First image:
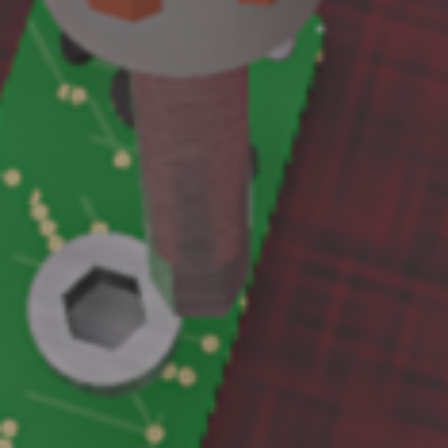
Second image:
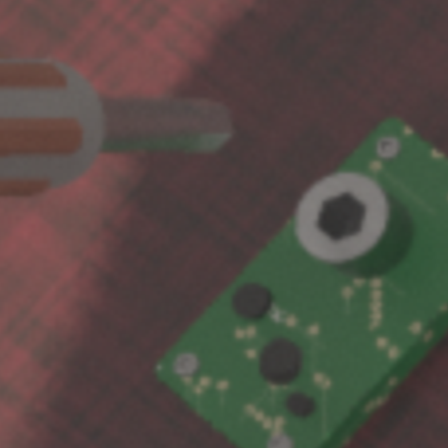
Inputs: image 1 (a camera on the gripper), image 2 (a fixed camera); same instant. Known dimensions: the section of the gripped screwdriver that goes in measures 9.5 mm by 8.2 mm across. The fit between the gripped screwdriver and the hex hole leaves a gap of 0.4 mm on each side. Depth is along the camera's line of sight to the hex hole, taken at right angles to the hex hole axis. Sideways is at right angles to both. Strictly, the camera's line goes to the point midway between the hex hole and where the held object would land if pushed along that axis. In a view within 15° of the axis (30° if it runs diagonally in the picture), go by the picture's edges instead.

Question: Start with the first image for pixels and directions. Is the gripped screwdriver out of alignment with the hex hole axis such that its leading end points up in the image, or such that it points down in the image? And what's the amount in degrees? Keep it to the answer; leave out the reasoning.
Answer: 19.6° down

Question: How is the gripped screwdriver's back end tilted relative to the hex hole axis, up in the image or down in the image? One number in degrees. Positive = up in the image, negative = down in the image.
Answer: 19.6

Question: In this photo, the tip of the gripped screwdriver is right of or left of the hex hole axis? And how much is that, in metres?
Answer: 0.0108 m right

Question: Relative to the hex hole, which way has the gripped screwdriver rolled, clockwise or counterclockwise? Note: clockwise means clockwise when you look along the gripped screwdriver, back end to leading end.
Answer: counterclockwise

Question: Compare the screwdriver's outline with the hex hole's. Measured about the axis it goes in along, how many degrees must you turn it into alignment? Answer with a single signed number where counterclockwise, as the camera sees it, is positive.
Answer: -17.5 degrees

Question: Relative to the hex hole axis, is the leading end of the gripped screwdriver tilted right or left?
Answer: right

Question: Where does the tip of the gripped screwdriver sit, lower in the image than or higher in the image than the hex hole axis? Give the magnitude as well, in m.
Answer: 0.0032 m lower

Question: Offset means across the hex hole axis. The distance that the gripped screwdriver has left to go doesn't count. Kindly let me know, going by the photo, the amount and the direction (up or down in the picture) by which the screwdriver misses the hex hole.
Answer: Down, 3.2 mm
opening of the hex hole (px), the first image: (104, 308)
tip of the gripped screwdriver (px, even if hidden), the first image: (200, 280)
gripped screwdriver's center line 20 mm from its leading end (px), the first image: (194, 161)
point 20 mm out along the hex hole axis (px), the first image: (95, 275)
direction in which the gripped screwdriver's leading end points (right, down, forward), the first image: [0.05, 0.52, 0.86]
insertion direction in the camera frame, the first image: [0.02, 0.20, 0.98]
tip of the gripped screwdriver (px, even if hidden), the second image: (211, 124)
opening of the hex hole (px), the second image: (341, 216)
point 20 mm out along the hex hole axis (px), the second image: (293, 184)
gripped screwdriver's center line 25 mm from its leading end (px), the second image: (125, 124)
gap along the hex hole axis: 0.0344 m
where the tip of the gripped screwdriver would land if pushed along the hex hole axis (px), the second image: (299, 183)
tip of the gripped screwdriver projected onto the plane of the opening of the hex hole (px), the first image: (198, 335)

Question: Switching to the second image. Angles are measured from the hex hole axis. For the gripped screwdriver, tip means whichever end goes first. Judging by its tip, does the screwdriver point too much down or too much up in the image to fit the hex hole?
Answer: up

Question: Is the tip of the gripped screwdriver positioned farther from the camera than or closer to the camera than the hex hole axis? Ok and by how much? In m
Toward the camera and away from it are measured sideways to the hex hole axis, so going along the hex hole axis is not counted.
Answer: 0.0112 m farther

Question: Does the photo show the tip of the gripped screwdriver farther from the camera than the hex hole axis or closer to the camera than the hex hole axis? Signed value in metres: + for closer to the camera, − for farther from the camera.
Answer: -0.0112
